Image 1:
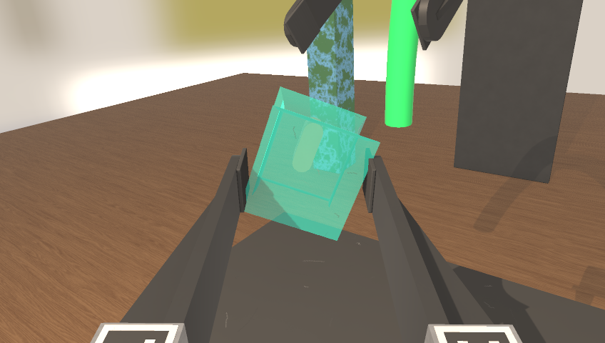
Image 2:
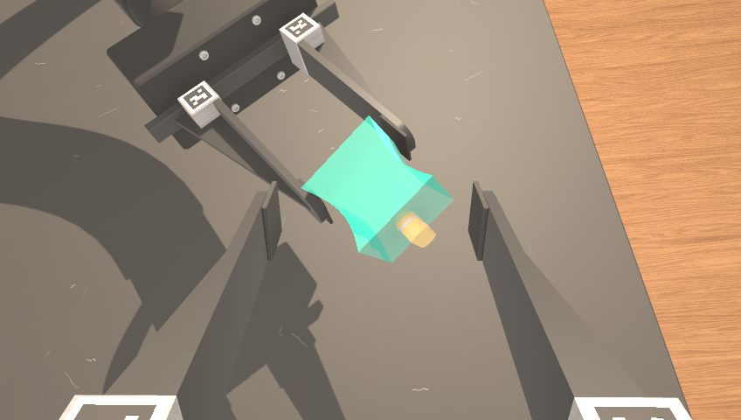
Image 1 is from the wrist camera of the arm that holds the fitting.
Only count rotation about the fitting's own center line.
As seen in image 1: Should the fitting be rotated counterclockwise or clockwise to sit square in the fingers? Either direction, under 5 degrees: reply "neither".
Counterclockwise
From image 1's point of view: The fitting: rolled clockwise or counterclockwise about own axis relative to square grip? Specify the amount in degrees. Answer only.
Clockwise, 19 degrees
